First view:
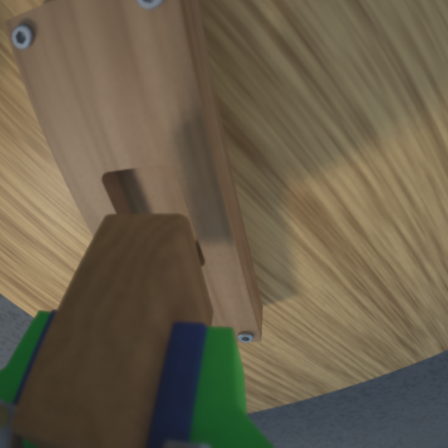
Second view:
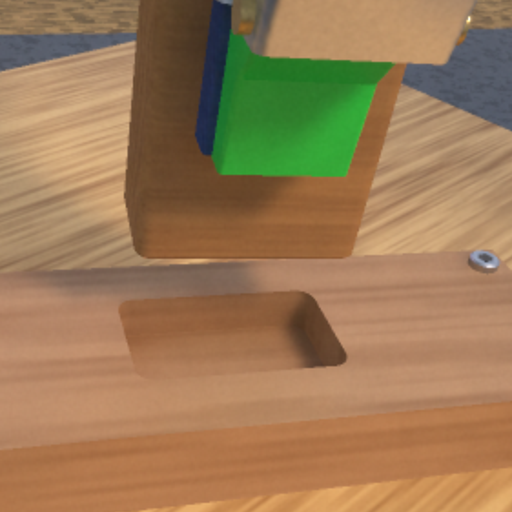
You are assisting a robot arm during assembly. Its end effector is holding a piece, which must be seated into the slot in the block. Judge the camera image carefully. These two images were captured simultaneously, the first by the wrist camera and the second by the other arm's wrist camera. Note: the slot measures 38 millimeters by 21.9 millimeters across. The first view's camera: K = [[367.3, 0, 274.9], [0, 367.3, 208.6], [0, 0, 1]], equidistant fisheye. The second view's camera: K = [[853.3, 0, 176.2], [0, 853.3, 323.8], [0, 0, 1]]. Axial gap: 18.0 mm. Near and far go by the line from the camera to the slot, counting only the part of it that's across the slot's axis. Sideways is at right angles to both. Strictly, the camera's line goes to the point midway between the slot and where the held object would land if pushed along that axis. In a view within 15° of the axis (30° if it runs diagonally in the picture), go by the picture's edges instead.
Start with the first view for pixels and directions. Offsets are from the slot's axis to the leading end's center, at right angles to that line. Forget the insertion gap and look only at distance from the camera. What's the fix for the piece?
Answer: Move it away from the camera.
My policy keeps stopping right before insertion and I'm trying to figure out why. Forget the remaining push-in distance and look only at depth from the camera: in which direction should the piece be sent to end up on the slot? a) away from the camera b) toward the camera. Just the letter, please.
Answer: a
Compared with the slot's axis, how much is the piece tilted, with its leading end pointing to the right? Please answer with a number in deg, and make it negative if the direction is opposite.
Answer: 1.3
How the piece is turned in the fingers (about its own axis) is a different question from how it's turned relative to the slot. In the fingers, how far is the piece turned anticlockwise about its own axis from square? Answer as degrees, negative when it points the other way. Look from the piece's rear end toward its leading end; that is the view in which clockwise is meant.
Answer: 0.0
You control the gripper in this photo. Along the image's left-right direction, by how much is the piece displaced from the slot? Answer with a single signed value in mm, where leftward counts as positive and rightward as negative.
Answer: -5.8 mm
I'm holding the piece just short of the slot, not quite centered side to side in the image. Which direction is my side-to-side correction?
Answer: Leftward.
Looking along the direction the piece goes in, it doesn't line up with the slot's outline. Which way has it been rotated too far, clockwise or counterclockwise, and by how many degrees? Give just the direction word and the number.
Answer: clockwise 4.3
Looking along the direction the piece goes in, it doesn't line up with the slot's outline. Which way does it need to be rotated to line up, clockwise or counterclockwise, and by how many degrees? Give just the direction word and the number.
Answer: counterclockwise 4.3
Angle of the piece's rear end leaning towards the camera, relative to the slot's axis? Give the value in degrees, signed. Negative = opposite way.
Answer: -0.8
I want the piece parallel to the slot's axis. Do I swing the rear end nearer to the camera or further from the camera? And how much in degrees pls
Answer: 0.8 degrees nearer
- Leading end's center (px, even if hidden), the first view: x=163, y=269
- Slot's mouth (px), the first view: x=155, y=223
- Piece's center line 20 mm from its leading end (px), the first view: x=142, y=338
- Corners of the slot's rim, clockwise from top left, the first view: x=98, y=173, x=172, y=163, x=207, y=266, x=143, y=269
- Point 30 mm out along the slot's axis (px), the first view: x=126, y=308
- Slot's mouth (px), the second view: x=231, y=331
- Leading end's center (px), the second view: x=235, y=225
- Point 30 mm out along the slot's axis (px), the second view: x=258, y=183
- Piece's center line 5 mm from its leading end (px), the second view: x=239, y=200
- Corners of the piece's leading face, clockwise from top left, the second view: x=126, y=194, x=318, y=196, x=350, y=258, x=138, y=258
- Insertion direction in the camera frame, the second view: [-0.10, 0.78, 0.62]
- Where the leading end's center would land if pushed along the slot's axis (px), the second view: x=221, y=308
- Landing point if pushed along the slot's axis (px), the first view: x=177, y=222
